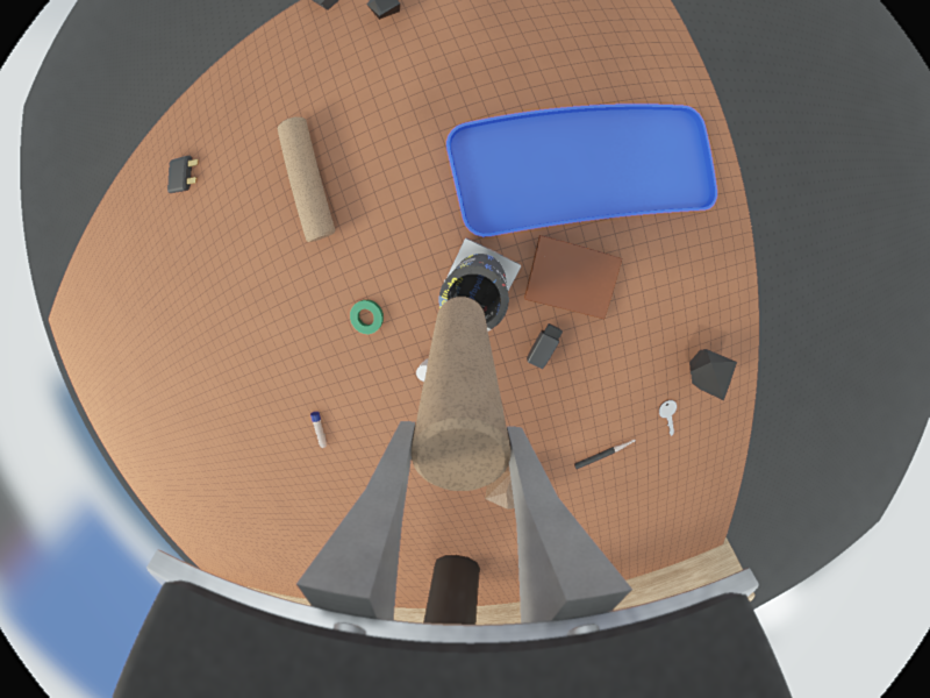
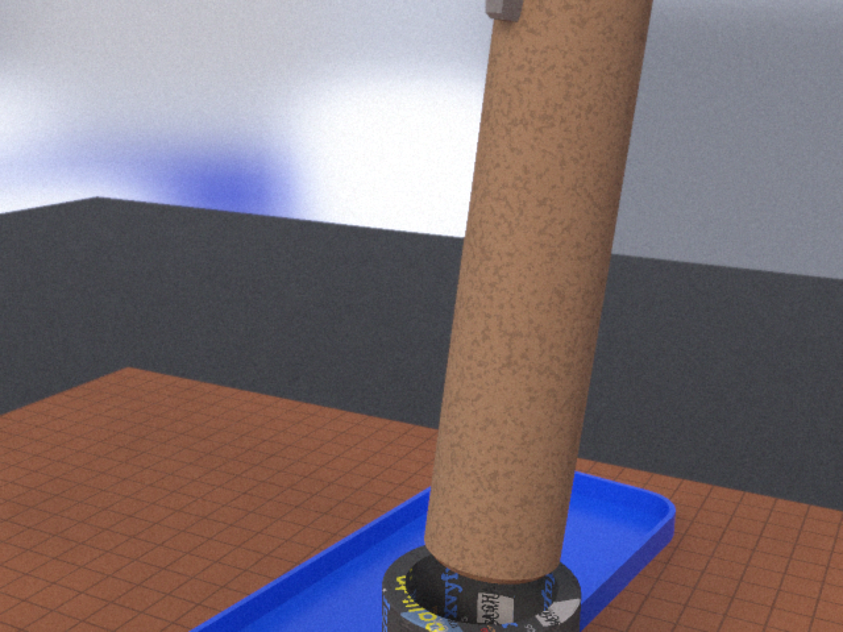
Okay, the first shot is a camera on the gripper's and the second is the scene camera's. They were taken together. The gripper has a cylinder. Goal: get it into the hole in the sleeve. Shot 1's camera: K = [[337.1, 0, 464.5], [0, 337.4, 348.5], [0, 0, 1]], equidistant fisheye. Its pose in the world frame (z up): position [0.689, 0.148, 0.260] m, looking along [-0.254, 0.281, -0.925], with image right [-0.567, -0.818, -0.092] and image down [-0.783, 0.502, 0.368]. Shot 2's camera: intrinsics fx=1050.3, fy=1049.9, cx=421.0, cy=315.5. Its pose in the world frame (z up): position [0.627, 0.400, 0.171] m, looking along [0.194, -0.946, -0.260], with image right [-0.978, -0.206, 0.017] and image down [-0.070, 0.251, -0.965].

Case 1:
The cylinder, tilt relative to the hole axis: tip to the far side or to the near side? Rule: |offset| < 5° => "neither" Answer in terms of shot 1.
neither
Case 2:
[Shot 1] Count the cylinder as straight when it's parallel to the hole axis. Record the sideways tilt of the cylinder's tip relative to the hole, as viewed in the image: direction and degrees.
Left, 6°
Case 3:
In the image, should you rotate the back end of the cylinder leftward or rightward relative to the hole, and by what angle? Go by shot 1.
Leftward, 6°
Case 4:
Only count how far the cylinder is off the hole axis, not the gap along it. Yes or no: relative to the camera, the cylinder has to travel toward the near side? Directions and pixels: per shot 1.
Yes
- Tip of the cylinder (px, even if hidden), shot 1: [460, 319]
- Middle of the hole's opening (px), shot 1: [473, 300]
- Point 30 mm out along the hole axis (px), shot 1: [470, 313]
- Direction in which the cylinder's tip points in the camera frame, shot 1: [-0.01, -0.41, 0.91]
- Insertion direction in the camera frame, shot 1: [0.09, -0.37, 0.93]
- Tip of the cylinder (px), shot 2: [490, 555]
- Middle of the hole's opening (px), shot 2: [481, 583]
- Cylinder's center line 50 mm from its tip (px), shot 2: [524, 328]
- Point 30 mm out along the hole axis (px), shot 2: [485, 459]
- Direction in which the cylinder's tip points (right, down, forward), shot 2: [-0.12, 0.97, 0.22]
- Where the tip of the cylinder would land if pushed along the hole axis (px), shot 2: [488, 609]
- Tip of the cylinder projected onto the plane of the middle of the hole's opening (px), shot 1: [462, 313]
